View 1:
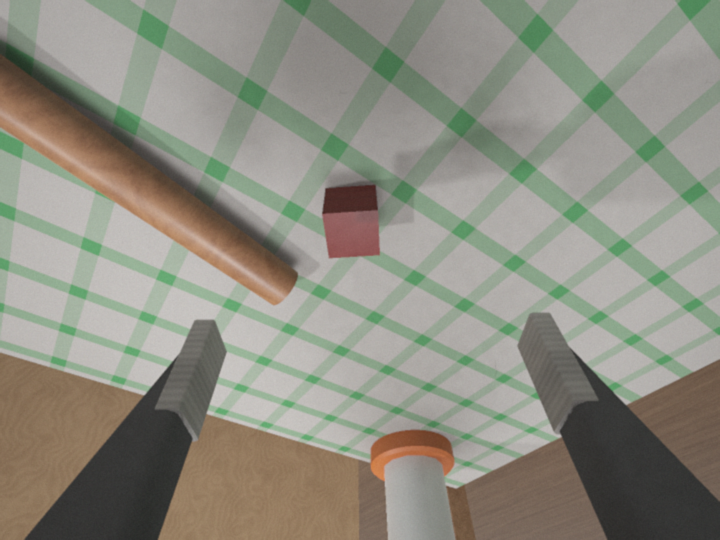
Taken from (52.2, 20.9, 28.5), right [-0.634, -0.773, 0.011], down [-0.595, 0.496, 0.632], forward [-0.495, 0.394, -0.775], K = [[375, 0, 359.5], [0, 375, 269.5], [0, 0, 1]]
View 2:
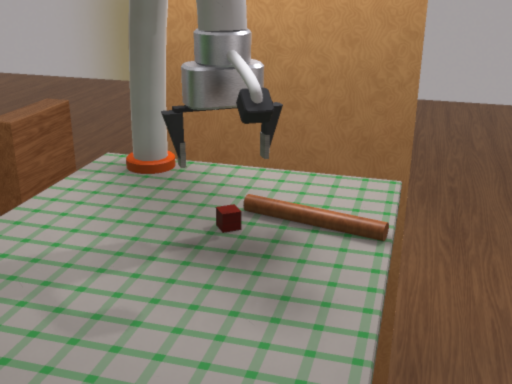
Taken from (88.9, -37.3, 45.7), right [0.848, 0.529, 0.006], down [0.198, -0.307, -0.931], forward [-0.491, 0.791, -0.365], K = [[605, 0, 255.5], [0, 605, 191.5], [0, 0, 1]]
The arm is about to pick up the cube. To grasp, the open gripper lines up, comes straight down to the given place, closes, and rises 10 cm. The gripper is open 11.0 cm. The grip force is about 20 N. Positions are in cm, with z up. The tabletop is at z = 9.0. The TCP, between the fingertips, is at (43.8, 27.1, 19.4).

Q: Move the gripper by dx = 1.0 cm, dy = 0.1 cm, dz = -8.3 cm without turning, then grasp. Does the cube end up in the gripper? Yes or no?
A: Yes

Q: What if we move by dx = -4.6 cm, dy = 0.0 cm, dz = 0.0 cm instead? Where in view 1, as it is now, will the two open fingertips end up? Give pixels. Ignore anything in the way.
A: (308, 390) and (567, 385)

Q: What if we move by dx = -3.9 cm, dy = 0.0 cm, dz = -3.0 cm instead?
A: (305, 329) and (534, 324)
